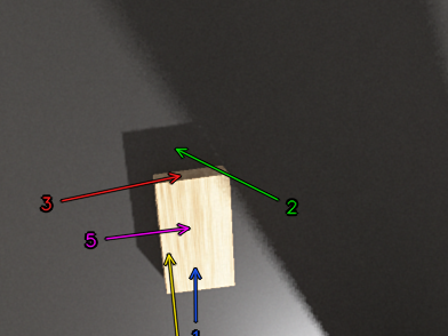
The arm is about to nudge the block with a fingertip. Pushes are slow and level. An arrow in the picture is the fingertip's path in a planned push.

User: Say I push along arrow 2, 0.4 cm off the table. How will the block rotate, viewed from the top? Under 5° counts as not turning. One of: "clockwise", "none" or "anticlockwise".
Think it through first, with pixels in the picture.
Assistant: The push goes from (277, 199) to (176, 149).
In the picture, it goes mostly left.
The center of mass is at (194, 230).
The push's line passes above the center of mass.
Pushing left, above the center of mass, turns it counterclockwise.
Answer: anticlockwise
